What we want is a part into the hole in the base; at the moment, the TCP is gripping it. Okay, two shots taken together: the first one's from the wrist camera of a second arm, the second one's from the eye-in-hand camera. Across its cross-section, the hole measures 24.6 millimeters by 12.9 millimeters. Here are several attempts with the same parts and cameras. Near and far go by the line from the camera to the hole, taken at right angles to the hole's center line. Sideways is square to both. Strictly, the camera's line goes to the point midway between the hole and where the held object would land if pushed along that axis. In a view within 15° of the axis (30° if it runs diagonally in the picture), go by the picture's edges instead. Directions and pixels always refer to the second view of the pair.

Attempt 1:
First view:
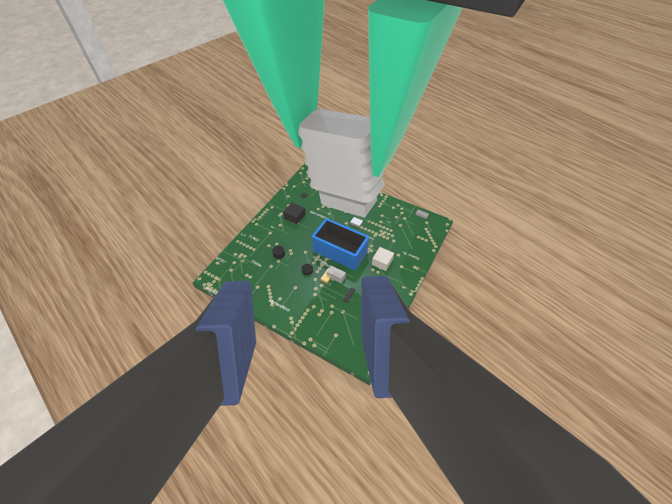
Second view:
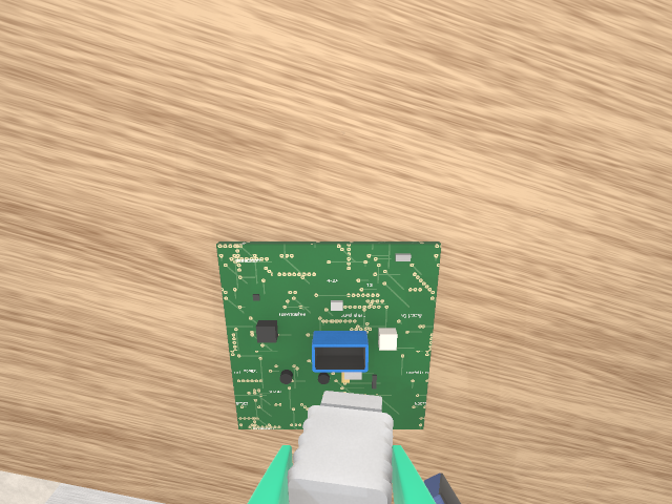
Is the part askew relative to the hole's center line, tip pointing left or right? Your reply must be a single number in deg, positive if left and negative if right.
-8
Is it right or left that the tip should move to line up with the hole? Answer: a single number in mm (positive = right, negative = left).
-5.4
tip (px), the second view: [353, 404]
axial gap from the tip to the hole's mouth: 29.3 mm

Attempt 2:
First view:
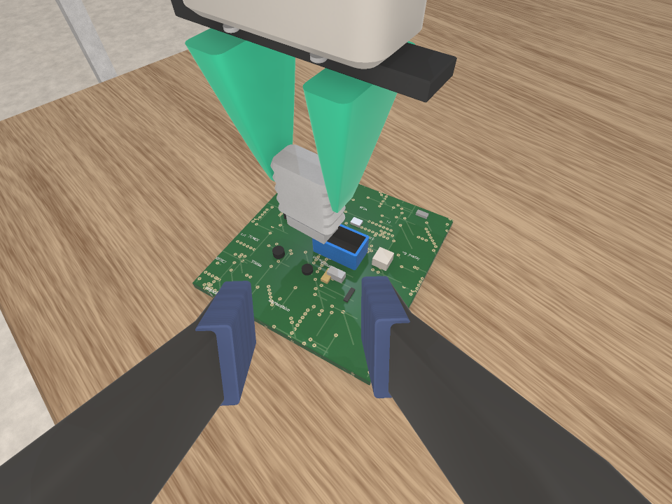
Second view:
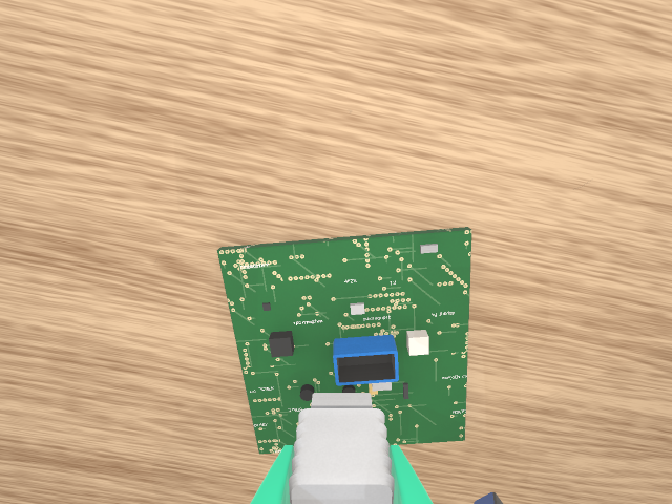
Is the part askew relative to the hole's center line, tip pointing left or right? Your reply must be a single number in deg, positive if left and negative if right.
0
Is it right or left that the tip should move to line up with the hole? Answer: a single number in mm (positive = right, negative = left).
11.1
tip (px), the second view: [341, 404]
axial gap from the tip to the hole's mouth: 10.0 mm

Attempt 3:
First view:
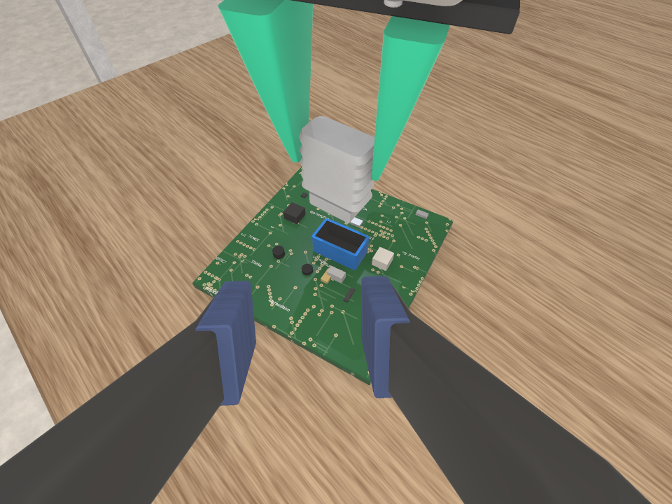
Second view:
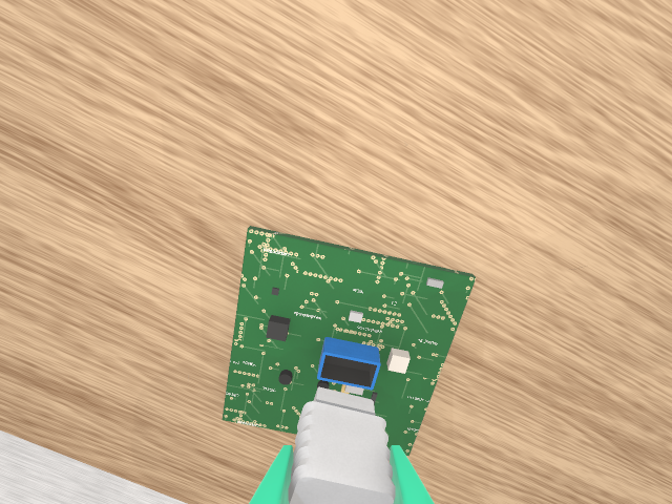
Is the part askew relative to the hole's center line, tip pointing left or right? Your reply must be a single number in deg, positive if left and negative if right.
2
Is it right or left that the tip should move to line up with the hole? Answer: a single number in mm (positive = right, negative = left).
2.6
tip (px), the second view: [341, 404]
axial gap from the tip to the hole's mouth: 21.8 mm

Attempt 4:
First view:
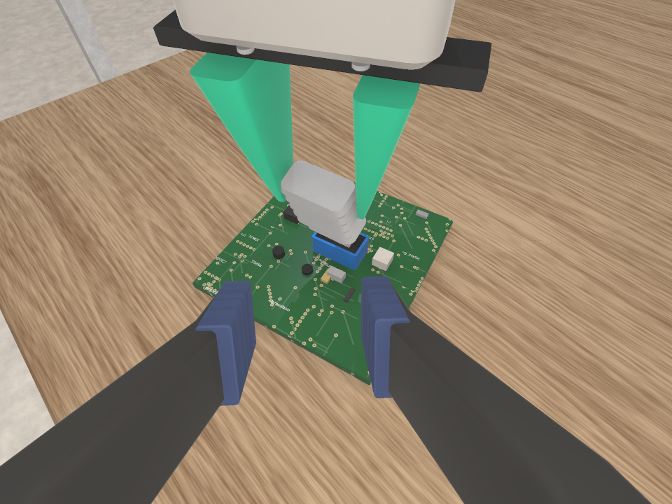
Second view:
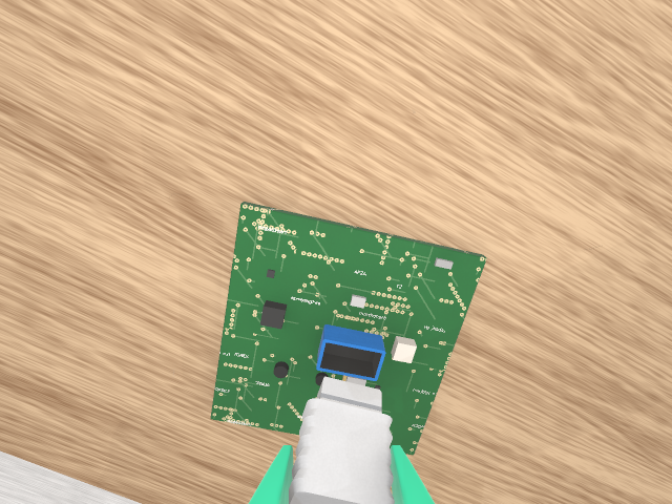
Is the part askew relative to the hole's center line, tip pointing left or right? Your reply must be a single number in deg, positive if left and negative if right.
-6
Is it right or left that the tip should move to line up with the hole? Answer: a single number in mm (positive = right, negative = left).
1.3
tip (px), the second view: [348, 391]
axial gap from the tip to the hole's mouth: 12.3 mm

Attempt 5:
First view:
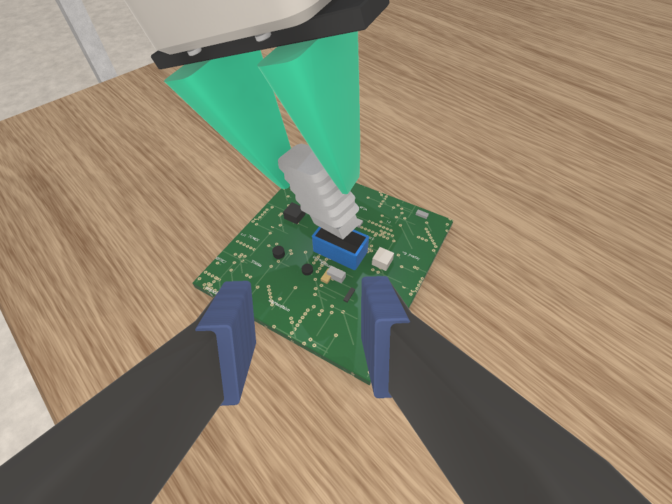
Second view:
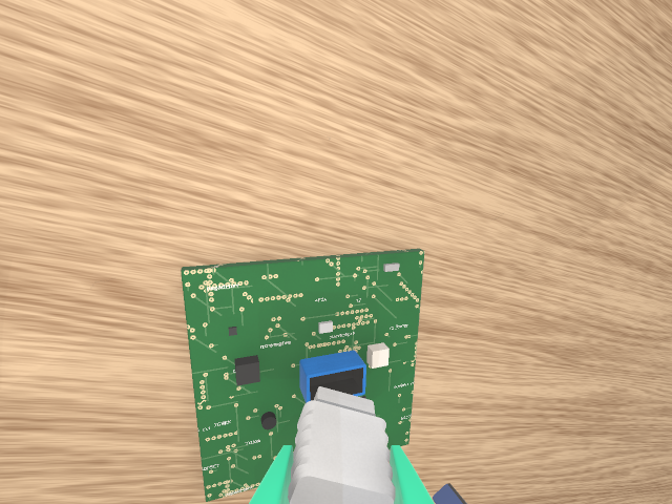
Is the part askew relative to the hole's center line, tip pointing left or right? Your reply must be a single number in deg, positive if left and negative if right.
-19
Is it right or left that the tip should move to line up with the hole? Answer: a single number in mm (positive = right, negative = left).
2.1
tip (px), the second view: [341, 404]
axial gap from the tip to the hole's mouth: 10.3 mm
